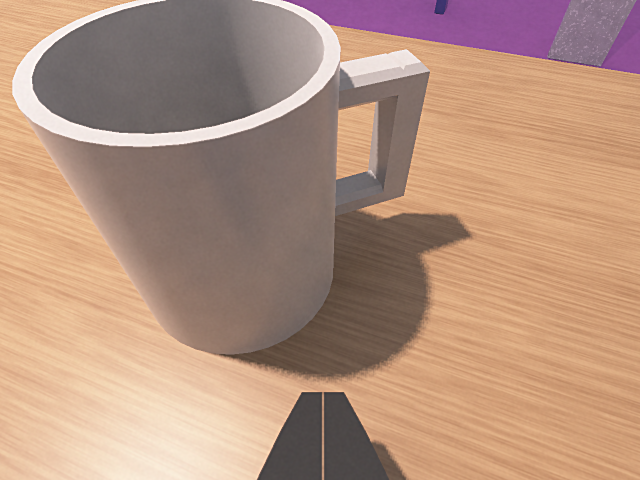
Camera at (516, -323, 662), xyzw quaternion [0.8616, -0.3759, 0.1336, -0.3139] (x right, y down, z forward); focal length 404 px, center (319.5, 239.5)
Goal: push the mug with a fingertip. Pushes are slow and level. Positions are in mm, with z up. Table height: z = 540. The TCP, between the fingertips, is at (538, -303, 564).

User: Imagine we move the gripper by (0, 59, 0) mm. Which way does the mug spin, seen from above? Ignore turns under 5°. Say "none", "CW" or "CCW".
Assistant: CW

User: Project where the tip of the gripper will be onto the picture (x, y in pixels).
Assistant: (174, 271)
